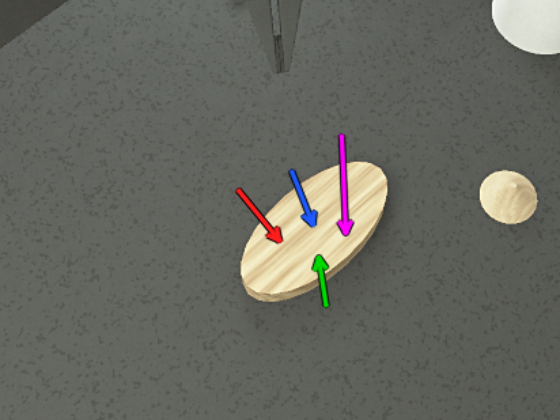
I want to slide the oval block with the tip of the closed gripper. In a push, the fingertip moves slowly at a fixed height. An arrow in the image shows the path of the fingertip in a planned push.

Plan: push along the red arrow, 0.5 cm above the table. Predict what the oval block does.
It slides, and turns counterclockwise by about 15° (seen from above).
